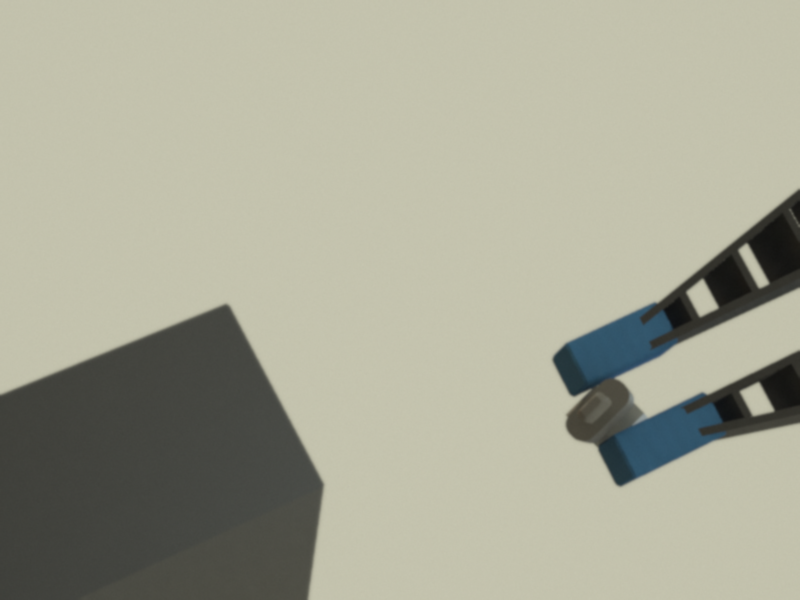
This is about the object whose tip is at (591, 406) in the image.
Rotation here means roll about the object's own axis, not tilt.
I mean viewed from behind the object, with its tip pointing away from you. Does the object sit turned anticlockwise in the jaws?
no
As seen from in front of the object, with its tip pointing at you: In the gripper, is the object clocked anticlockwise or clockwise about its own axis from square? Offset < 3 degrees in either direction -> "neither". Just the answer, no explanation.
anticlockwise
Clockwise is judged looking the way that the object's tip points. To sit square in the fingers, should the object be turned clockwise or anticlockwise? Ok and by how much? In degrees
18 degrees anticlockwise
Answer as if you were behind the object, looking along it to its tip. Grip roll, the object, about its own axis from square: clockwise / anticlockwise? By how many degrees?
18 degrees clockwise
